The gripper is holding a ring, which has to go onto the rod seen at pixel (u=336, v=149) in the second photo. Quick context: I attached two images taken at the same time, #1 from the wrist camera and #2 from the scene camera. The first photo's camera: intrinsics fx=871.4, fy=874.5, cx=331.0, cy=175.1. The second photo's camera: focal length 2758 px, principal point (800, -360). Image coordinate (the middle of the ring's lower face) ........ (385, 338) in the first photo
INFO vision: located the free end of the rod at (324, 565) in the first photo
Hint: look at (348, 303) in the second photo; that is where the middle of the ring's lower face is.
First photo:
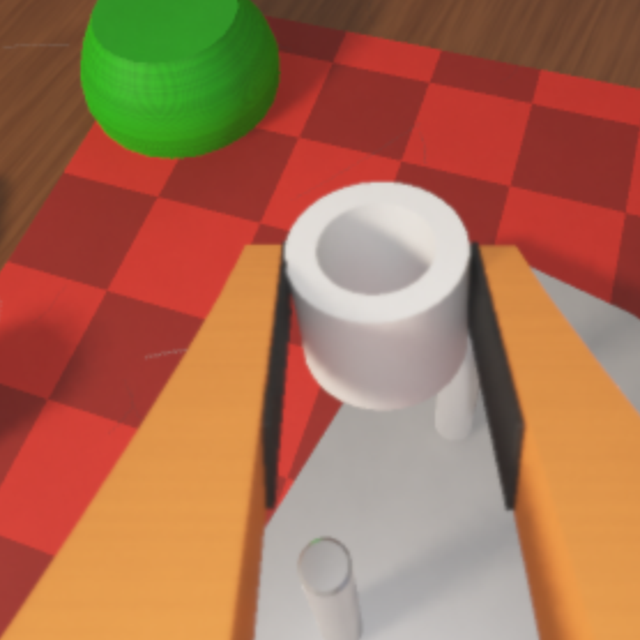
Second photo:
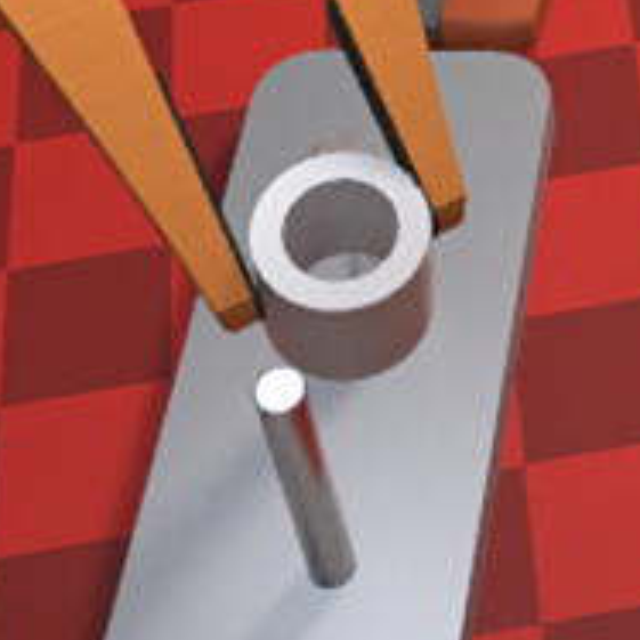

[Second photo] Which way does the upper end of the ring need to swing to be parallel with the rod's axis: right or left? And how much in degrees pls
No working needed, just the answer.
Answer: Left, 4°
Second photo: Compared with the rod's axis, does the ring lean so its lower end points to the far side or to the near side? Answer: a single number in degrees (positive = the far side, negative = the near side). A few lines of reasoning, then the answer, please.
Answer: Lower end at (348, 303)
20 mm back along its center line: (341, 236)
If it were straight, that would be at (327, 221)
The difference has a component of 16.7 px to the near side
At about 5.33 px/mm, that's 16.7 / 5.33 = 3.1 mm
Its upper end leans asin(3.1 / 20) = 9° that way, so its lower end points to the far side
Answer: +9
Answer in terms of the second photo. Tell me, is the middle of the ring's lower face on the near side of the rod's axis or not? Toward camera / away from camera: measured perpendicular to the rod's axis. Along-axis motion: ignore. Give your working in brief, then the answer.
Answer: The second photo: lower end at (348, 303), rod at (336, 149)
The first photo: lower end at (385, 338), rod at (324, 565)
Let g be the gap along the axis, d the offset away from the second photo's camera, and s the offset to the right in the second photo
s ≈ -4.1 mm
In the second photo it looks -22.9 mm out along the axis: 0.65 g + 0.76 d + 0.01 s = -22.9
In the first photo it looks 28.6 mm out along the axis: 0.22 g - 0.87 d + 0.44 s = 28.6
Solving: g = 4.4 mm, d = -33.8 mm
Answer: Yes
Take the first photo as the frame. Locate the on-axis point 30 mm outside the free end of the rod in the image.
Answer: (307, 503)
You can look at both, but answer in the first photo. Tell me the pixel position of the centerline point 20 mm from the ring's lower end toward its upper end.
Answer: (376, 256)
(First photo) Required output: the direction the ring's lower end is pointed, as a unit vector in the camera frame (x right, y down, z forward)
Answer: [0.10, 0.72, 0.69]
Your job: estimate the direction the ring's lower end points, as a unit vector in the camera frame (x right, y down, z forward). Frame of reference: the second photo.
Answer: [-0.07, 0.67, 0.74]
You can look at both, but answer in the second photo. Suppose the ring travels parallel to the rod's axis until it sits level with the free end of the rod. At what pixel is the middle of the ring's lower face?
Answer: (353, 320)
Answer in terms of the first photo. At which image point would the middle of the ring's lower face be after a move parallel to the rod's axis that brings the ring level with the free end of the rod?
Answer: (385, 349)
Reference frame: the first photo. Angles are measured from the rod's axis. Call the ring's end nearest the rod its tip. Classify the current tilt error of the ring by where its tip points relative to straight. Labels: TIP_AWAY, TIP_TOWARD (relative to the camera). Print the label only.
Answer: TIP_TOWARD
